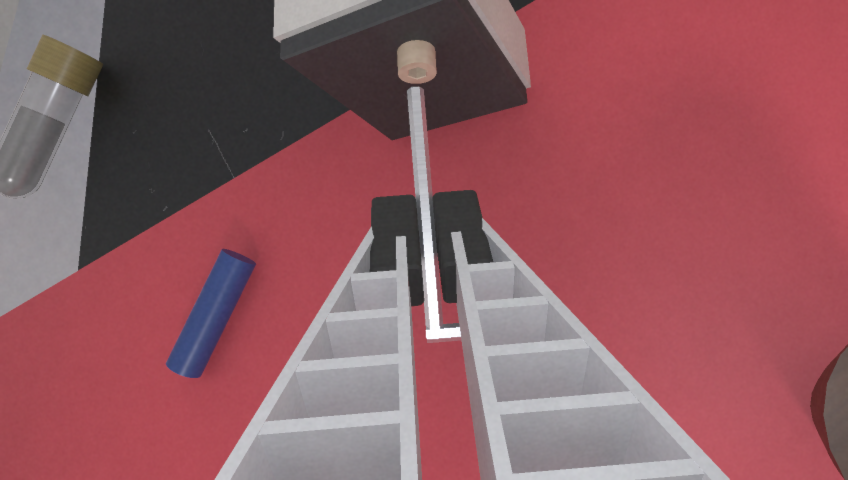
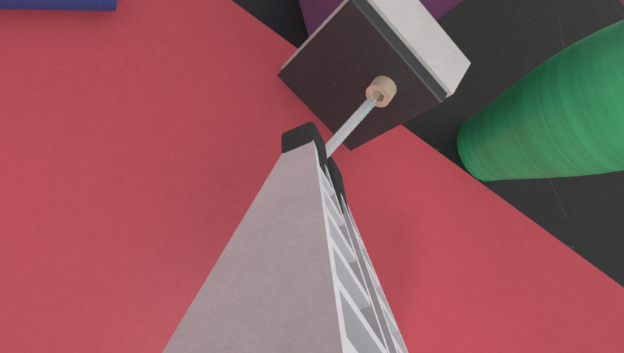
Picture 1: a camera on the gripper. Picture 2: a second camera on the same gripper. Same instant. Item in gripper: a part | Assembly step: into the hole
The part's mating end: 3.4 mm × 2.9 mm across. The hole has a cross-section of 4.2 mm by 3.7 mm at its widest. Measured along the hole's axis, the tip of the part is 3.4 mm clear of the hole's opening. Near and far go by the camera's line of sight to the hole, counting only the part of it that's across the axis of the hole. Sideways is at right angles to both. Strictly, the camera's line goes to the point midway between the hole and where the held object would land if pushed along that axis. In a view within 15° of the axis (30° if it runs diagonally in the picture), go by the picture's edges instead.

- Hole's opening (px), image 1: (417, 73)
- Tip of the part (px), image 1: (415, 88)
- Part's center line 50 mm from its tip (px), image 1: (435, 337)
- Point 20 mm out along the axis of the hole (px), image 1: (422, 164)
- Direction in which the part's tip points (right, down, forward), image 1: [-0.08, -0.99, 0.11]
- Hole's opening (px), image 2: (377, 96)
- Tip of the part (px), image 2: (371, 101)
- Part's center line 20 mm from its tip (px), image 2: (331, 145)
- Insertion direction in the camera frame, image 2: [0.51, -0.68, 0.53]
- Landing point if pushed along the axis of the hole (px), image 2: (376, 94)
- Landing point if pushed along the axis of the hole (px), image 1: (414, 74)

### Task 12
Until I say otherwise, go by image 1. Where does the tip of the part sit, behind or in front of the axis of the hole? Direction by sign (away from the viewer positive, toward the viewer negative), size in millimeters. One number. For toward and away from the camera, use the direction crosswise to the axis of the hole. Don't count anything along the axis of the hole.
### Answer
0.2

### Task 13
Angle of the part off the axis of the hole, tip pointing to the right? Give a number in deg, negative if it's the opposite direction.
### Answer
-2

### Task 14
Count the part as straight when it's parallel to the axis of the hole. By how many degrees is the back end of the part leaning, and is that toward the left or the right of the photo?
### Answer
2°, toward the right.

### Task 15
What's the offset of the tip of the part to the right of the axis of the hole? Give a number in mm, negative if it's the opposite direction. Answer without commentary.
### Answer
-0.6

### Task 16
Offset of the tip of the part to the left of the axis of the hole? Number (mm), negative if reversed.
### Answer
0.6

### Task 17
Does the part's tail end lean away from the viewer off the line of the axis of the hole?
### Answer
Yes

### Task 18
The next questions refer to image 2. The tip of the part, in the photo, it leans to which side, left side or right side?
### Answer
right

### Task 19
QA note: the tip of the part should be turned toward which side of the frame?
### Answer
Left
